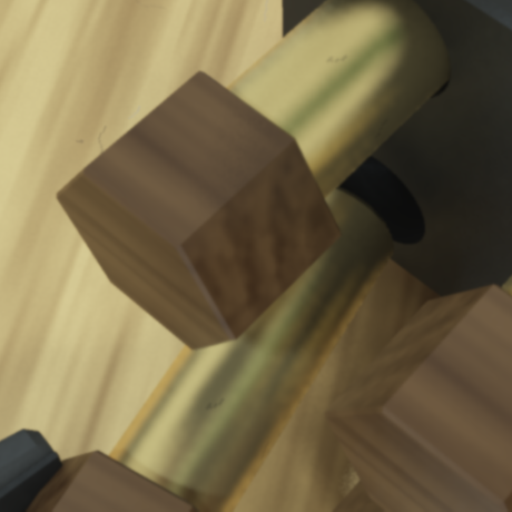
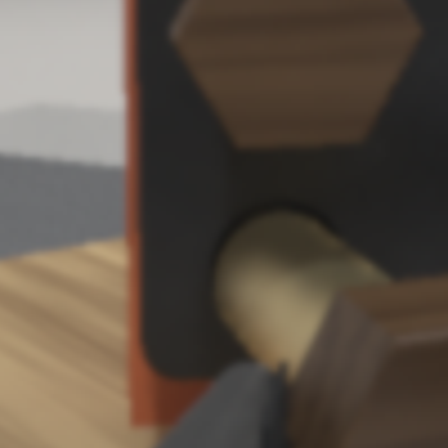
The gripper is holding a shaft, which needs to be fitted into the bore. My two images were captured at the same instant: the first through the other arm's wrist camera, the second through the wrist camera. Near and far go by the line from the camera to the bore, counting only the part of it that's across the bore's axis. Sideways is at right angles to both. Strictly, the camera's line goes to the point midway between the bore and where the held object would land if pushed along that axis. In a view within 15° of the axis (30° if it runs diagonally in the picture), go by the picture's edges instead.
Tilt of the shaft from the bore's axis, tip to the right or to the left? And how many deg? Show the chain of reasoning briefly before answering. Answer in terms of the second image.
Tip at (275, 276)
50 mm back along its center line: (381, 377)
If it were straight, that would be at (302, 383)
The difference has a component of 79.7 px to the right
At about 8.07 px/mm, that's 79.7 / 8.07 = 9.9 mm
Its back end leans asin(9.9 / 50) = 11° that way, so its tip points to the left
=> 11° left

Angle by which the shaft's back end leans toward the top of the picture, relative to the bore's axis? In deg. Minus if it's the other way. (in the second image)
0

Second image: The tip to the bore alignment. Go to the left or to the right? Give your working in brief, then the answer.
Tip at (275, 276), bore at (278, 267)
Gap along the axis ≈ 7.1 mm
Pushed straight in, it lands at (273, 265)
Its miss has a component of 5.8 px to the left
Scale that way ≈ 6.28 px/mm
Offset = 5.8 / 6.28 = 0.9 mm
=> right

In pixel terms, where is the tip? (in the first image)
(344, 218)

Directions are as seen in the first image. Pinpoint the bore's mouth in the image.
(375, 196)

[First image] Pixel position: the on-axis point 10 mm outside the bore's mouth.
(337, 233)

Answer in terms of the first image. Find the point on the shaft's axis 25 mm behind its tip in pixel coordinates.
(268, 334)

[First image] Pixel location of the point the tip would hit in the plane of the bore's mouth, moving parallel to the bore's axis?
(371, 191)
